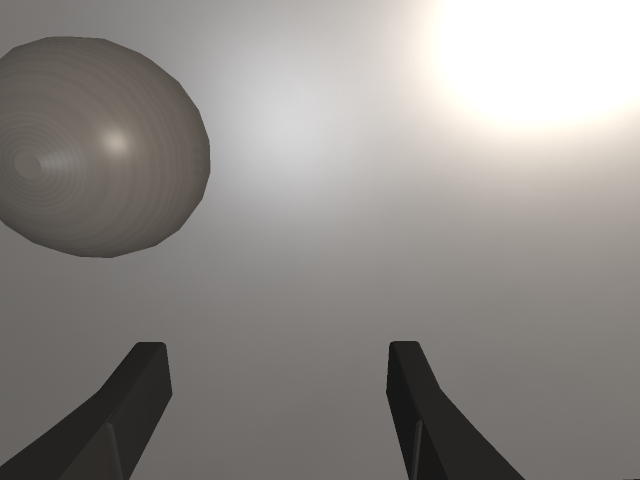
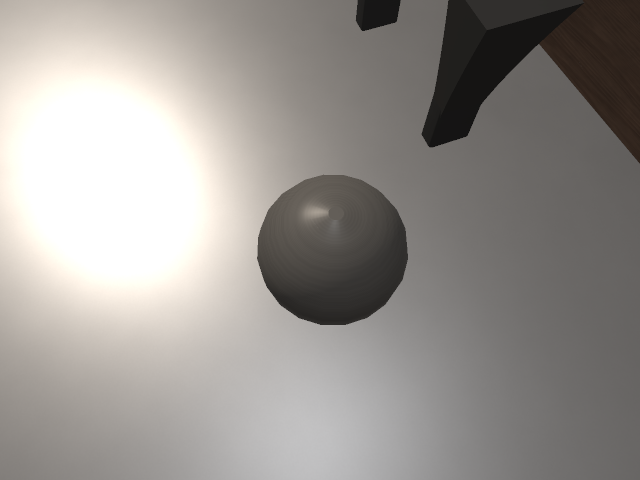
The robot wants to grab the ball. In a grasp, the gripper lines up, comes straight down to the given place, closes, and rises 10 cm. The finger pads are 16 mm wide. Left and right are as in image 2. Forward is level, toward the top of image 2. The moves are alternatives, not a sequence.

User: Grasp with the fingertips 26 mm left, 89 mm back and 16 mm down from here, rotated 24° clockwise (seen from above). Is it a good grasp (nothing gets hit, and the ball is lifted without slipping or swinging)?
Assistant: No.

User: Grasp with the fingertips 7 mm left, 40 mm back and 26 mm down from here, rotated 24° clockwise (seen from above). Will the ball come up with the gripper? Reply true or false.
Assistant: false

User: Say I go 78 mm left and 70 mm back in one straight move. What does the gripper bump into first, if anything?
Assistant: The ball
